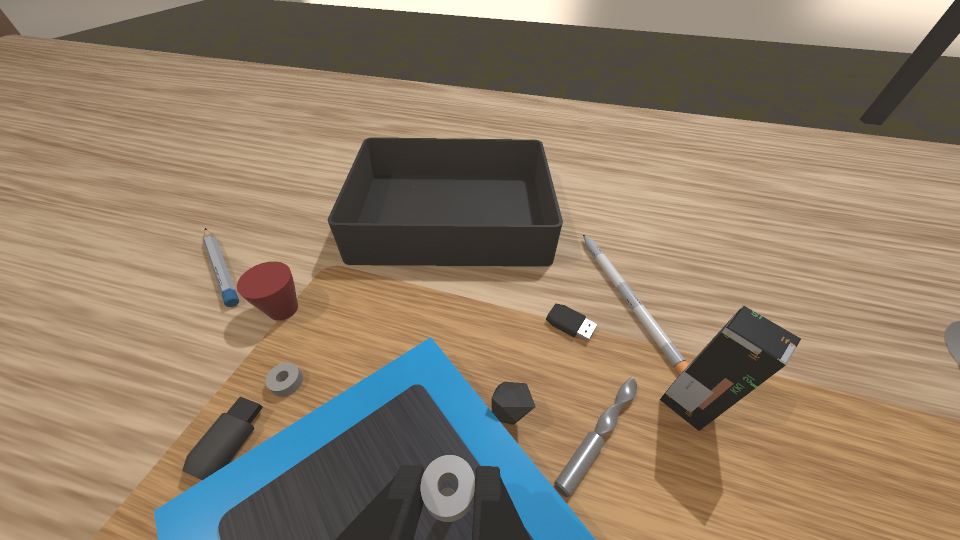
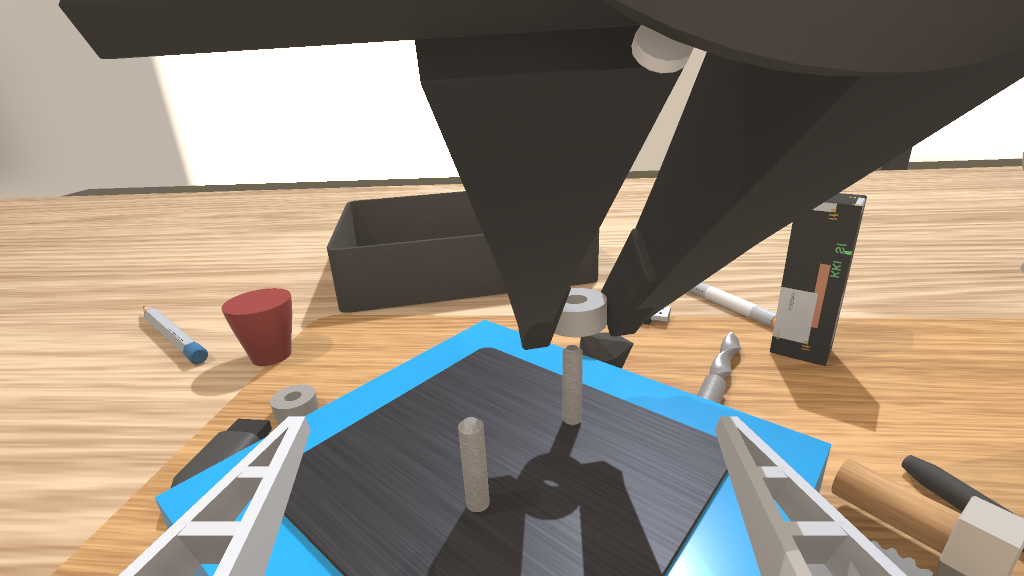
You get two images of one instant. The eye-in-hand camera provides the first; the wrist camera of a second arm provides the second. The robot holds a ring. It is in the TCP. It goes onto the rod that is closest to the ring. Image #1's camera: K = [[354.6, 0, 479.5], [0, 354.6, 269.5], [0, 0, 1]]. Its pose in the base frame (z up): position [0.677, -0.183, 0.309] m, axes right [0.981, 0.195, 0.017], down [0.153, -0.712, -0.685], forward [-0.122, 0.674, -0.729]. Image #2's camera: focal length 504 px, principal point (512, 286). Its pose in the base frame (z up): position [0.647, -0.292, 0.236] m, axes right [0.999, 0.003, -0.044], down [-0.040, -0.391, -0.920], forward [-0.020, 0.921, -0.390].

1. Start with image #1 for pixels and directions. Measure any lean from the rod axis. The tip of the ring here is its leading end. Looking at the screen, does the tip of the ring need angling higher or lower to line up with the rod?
Higher
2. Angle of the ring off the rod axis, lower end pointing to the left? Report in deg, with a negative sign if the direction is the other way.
-1
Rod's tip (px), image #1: (447, 496)
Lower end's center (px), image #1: (449, 490)
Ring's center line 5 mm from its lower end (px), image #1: (448, 486)
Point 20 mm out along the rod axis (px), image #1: (444, 482)
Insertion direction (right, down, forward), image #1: [-0.02, 0.68, 0.73]
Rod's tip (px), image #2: (572, 347)
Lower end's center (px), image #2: (576, 323)
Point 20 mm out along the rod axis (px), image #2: (572, 287)
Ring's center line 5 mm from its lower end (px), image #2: (575, 308)
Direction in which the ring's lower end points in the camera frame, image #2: [0.07, 0.93, 0.36]
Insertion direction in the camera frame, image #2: [0.04, 0.92, 0.39]
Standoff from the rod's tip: 8 mm
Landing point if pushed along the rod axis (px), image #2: (576, 346)
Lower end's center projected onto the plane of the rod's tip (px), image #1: (450, 495)
